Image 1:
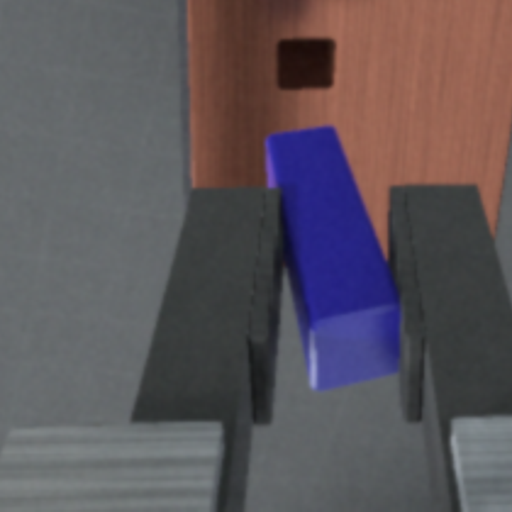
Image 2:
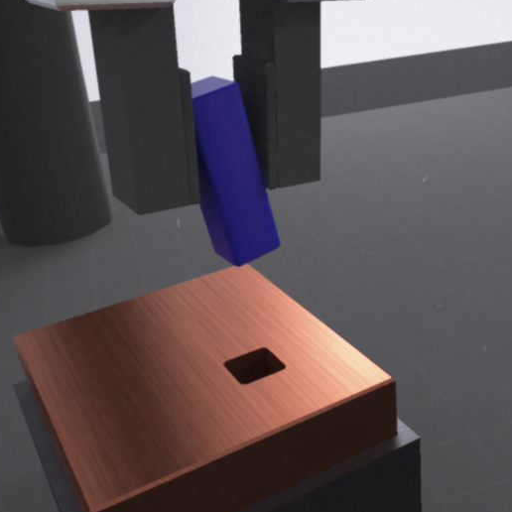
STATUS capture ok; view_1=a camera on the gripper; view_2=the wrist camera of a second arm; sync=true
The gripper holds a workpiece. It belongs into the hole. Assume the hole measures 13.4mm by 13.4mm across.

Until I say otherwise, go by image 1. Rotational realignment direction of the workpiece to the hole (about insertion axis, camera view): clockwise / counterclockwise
clockwise

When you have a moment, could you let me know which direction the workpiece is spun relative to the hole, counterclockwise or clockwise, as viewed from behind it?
Counterclockwise

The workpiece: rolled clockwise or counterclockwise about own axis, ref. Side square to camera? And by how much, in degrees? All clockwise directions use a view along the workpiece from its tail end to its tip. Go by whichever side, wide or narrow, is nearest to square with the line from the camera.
Clockwise, 12.0°

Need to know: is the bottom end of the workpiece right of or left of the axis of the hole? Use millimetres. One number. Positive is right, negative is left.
-2.9

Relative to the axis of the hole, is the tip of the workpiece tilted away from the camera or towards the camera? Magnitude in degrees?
Towards, 1.5°

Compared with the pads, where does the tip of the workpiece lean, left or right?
Left

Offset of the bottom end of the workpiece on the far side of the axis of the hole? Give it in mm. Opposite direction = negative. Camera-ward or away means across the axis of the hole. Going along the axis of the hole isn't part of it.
-0.6

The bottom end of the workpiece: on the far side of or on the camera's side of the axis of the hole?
Camera's side

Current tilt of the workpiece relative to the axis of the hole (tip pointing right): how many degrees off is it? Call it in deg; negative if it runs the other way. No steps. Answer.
-7.4

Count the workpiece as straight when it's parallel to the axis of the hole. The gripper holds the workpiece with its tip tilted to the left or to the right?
The tip is tilted to the left.
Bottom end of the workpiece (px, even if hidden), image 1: (301, 156)
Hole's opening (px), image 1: (306, 64)
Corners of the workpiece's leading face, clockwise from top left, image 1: (268, 135), (332, 125), (333, 177), (271, 188)
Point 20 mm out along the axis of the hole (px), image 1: (312, 115)
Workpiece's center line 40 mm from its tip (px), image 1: (358, 348)
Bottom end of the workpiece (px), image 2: (248, 249)
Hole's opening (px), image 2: (254, 365)
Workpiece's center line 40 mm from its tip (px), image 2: (200, 89)
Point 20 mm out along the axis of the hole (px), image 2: (244, 299)
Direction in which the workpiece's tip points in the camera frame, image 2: [0.19, 0.82, 0.53]
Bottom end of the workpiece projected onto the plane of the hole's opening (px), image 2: (264, 362)
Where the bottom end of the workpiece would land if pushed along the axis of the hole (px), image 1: (293, 63)
